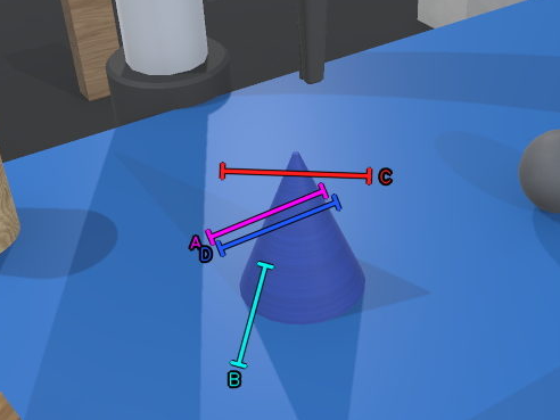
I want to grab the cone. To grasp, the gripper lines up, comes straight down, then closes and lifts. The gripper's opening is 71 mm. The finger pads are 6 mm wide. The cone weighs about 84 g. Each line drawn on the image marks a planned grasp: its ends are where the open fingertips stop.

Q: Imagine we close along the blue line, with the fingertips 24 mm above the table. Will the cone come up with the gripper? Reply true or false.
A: false
